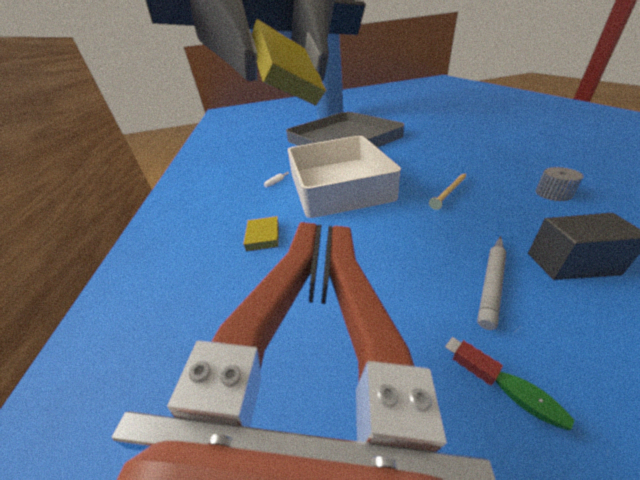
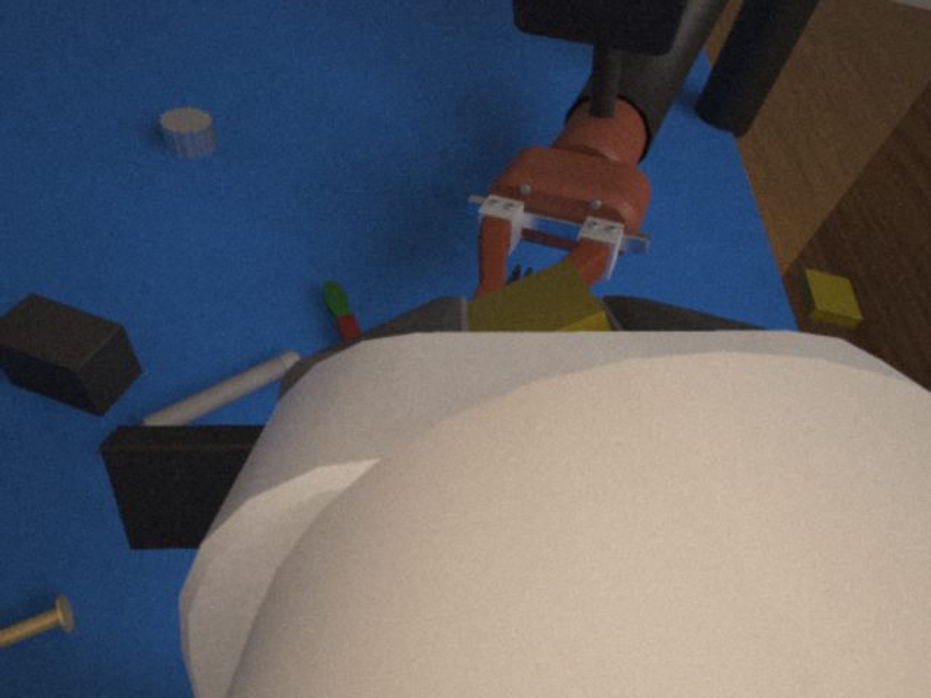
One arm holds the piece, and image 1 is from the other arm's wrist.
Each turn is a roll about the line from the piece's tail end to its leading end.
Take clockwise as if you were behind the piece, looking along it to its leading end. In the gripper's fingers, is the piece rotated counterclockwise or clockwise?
counterclockwise
